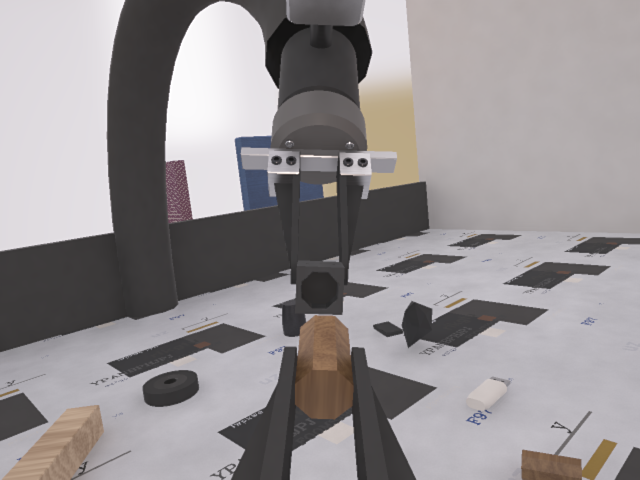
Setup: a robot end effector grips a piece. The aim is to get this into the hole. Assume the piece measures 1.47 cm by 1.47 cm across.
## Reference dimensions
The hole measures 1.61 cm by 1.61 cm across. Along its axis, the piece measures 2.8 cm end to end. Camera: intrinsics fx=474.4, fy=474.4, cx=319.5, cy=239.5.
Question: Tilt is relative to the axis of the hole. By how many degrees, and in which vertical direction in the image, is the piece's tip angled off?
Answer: 15° up
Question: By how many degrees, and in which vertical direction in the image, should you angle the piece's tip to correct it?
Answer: 15° down
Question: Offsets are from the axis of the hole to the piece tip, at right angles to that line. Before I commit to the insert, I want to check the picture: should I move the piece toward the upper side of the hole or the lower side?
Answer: Move it toward the upper side in the picture.
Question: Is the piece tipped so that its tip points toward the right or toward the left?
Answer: Its tip points toward the right.
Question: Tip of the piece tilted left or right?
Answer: Right
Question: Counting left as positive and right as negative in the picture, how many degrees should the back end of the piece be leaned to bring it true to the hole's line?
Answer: -2°
